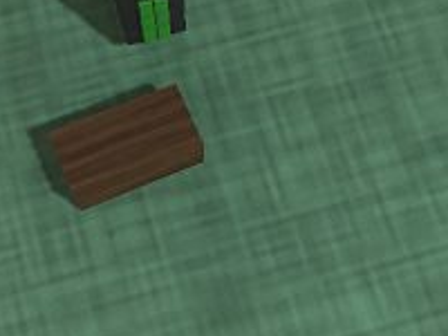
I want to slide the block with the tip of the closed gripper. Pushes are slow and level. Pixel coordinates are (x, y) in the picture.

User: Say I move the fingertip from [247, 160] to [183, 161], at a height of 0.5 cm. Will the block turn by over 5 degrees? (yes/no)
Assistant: no
